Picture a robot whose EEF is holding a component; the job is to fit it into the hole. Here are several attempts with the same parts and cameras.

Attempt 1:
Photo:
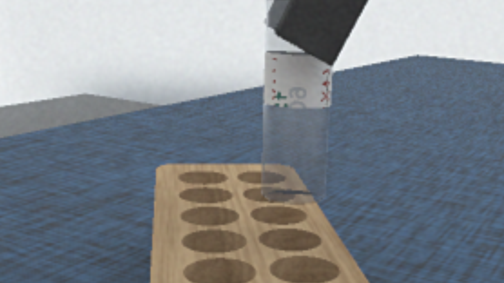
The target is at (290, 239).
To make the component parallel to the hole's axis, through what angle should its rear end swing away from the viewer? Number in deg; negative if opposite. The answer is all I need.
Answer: -2
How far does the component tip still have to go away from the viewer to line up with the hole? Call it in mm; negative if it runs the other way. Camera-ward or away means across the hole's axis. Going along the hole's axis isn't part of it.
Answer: 1.9
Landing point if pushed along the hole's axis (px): (291, 241)
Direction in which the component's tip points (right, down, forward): [-0.05, 0.94, 0.33]

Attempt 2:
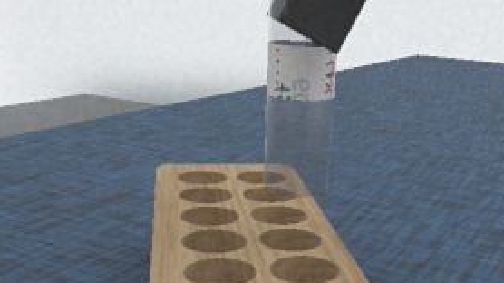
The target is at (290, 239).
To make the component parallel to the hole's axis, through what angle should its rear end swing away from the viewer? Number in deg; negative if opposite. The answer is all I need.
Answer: 0
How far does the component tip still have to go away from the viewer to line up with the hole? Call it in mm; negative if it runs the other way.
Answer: 2.5
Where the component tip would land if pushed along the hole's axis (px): (293, 242)
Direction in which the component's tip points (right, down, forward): [-0.06, 0.93, 0.38]

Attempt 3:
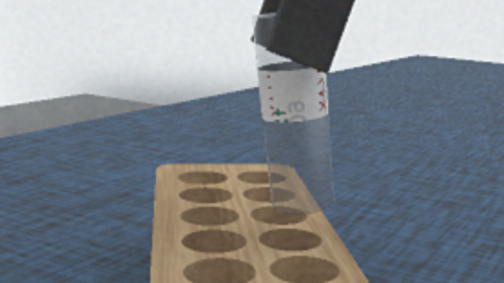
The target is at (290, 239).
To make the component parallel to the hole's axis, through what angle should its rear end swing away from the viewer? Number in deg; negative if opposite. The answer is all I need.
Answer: 1
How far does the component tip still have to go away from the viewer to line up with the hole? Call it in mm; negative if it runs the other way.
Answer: -0.4
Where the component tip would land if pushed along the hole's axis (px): (301, 239)
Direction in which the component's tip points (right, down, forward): [0.08, 0.92, 0.40]

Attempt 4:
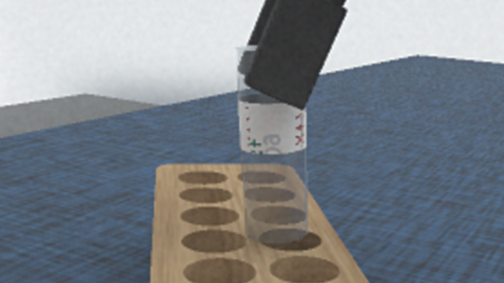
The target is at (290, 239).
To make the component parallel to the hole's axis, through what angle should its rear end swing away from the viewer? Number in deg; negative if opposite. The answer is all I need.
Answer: 0
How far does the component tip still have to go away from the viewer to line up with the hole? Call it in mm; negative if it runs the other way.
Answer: 1.6
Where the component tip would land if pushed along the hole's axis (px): (276, 240)
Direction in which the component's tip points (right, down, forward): [0.01, 0.93, 0.38]

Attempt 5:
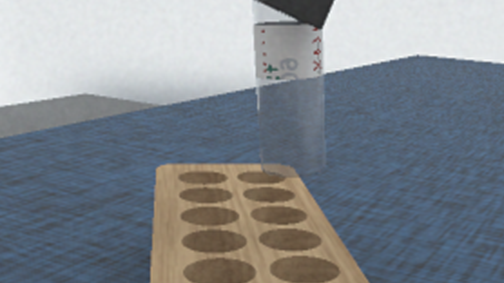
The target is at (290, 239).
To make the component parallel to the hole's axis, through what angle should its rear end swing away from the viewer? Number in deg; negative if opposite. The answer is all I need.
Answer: 1
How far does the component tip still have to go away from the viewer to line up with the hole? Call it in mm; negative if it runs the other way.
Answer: -0.1
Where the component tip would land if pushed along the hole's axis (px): (290, 239)
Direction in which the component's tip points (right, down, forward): [0.03, 0.92, 0.39]

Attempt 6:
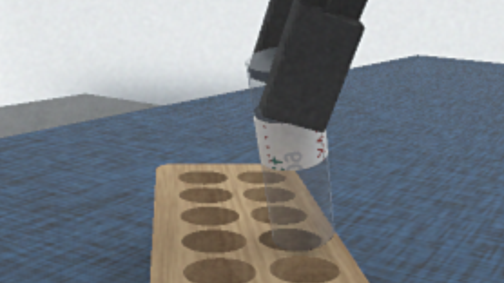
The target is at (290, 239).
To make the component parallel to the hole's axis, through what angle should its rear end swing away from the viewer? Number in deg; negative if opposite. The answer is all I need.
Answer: 14
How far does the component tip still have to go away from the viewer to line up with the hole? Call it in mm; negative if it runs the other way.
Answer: 2.7
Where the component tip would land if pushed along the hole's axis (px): (303, 242)
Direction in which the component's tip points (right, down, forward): [0.09, 0.81, 0.58]

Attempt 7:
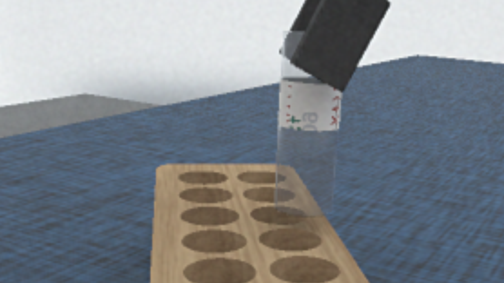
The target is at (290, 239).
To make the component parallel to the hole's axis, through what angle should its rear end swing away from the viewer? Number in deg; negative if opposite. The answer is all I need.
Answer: -2
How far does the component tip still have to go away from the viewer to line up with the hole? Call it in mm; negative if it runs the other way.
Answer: -16.6
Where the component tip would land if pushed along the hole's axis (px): (302, 223)
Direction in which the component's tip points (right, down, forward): [-0.07, 0.94, 0.34]
